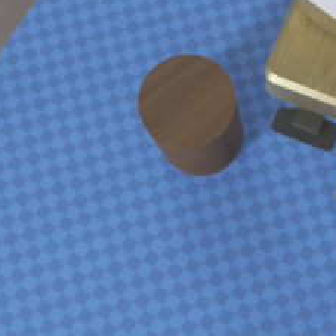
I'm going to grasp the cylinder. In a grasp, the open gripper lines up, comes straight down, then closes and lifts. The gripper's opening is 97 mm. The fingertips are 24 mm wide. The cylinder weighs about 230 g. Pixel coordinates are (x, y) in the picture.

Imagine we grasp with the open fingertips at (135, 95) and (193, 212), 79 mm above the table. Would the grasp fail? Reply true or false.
true
